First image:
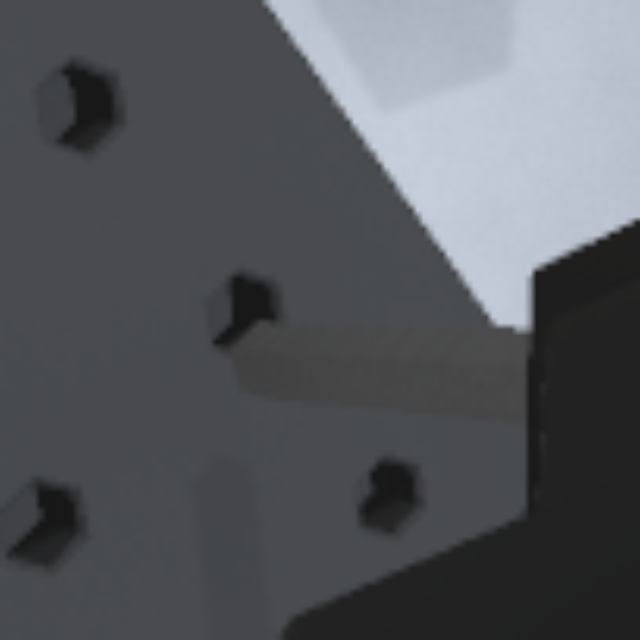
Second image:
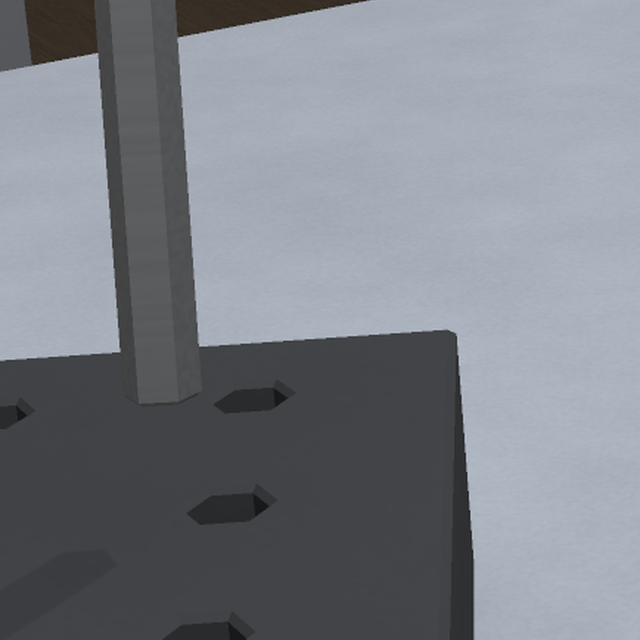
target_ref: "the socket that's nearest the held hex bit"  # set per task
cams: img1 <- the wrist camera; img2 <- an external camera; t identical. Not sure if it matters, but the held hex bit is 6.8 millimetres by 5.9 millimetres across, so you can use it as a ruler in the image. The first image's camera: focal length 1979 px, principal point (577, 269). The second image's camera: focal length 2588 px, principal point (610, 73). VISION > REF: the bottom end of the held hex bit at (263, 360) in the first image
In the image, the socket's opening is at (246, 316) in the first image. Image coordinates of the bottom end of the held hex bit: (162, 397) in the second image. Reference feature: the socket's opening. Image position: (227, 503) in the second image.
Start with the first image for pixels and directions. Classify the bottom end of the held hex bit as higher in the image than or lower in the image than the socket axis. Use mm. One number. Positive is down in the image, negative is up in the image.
3
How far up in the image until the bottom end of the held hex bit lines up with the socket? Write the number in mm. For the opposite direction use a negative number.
3
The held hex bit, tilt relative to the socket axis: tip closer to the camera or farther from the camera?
Farther
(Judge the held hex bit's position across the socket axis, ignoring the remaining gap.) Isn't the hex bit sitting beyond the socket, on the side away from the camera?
No
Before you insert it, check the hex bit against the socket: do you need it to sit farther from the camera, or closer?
Farther
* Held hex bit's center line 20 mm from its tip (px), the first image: (387, 368)
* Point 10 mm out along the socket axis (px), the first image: (306, 328)
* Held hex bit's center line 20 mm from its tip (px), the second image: (147, 173)
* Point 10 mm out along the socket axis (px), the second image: (216, 399)
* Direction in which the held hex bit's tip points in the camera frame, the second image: [0.04, 0.98, 0.17]
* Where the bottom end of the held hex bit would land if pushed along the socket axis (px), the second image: (174, 503)
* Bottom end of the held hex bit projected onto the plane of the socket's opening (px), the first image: (203, 346)
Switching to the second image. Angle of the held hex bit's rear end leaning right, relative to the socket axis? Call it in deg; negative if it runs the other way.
2
